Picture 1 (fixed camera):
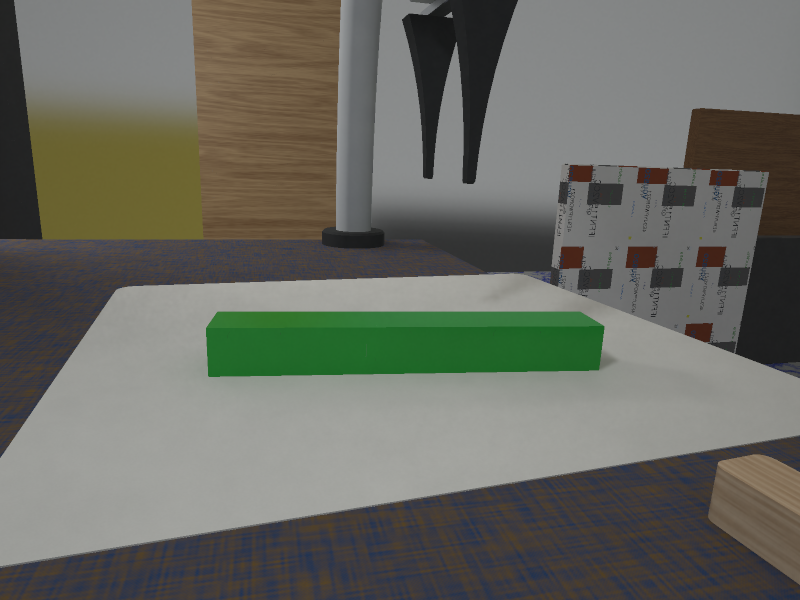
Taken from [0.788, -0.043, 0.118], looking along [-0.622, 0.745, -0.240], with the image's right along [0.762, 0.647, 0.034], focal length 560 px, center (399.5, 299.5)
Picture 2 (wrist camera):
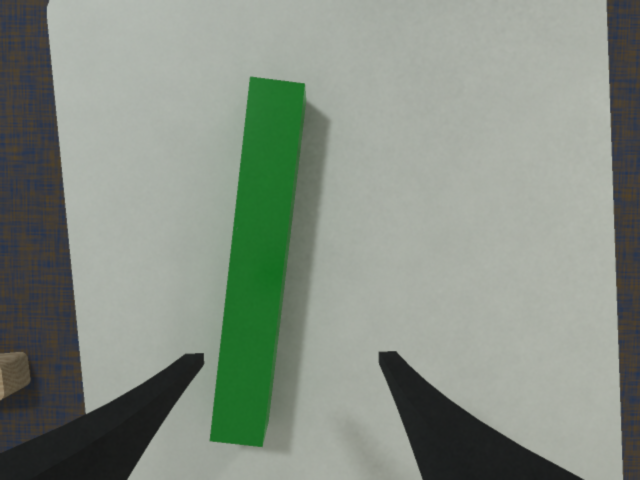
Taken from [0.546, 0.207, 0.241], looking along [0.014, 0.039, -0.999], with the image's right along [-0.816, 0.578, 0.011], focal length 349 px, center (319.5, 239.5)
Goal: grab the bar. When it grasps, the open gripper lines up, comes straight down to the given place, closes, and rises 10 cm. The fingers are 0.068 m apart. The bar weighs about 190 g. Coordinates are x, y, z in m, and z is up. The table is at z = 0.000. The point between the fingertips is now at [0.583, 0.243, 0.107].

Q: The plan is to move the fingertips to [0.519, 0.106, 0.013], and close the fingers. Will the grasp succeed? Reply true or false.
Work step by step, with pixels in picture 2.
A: Open fingertips: [205, 73] and [312, 72]
Their height above the table: 0.013 m
Way in: clear.
Between the pads: nothing. They close 0.006 m to the side of it.
Answer: false
